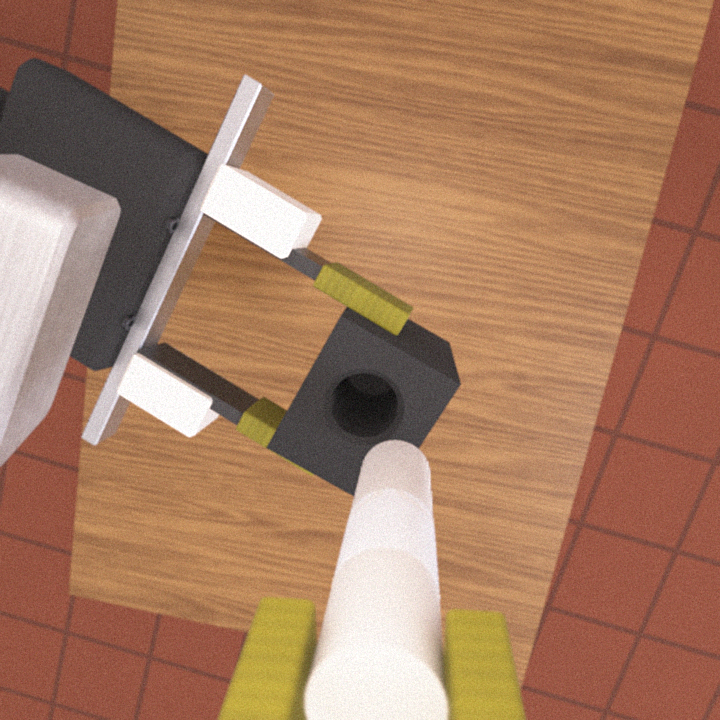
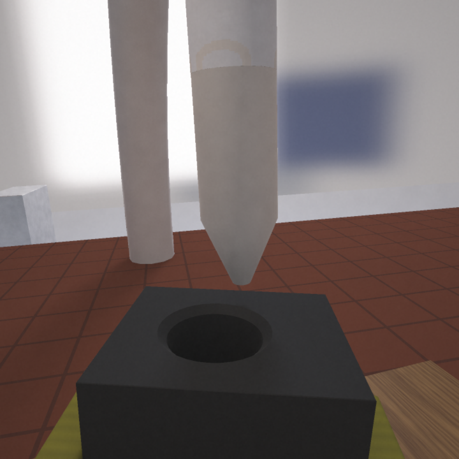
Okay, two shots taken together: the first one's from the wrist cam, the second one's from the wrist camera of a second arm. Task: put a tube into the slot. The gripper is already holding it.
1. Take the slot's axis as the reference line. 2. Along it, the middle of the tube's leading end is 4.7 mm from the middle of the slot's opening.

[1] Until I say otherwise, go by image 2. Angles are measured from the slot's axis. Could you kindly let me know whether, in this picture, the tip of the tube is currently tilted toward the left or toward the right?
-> The tip is tilted toward the right.

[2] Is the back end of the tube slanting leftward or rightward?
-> It slants leftward.
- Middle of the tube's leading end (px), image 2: (241, 281)
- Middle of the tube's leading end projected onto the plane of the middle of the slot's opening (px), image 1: (397, 445)
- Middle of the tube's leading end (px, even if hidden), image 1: (397, 452)
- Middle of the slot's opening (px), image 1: (363, 407)
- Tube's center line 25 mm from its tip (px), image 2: (237, 173)
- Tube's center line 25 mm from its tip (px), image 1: (394, 488)

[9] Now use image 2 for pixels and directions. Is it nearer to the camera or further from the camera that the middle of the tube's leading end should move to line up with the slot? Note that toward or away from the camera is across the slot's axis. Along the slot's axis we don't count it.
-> Nearer
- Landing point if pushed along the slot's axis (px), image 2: (240, 300)

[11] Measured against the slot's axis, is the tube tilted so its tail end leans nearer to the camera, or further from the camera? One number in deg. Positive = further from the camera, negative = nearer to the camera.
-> -2
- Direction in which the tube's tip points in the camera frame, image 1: [0.09, -0.18, 0.98]
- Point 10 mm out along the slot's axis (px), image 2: (215, 281)
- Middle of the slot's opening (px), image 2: (215, 328)
